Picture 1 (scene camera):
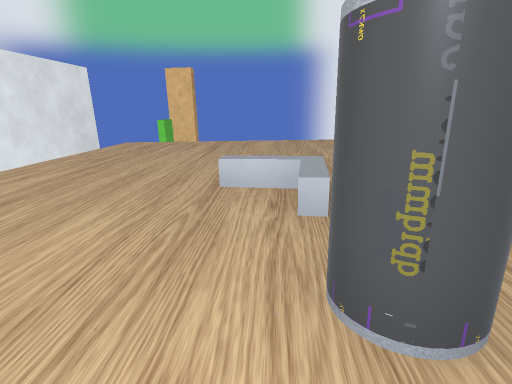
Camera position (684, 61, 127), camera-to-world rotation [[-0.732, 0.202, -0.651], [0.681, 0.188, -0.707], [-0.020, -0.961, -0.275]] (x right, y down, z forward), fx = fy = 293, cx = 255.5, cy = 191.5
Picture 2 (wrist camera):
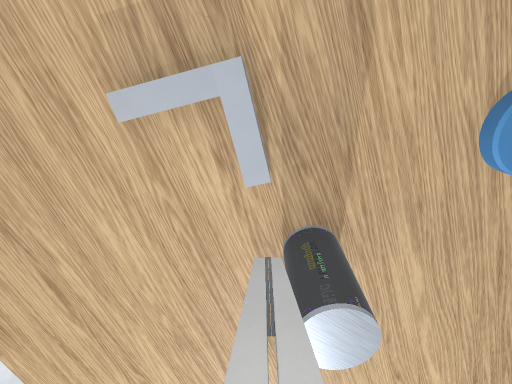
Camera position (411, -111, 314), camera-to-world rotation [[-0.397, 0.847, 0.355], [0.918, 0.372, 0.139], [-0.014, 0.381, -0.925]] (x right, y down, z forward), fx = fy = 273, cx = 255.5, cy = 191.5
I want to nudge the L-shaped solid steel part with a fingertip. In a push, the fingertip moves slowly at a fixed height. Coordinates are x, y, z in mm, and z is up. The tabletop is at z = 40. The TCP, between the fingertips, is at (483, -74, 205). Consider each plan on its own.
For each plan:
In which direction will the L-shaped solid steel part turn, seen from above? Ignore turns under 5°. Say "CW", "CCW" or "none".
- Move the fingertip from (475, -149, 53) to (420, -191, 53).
CW
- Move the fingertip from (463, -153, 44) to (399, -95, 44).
none
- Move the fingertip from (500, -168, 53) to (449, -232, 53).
CW
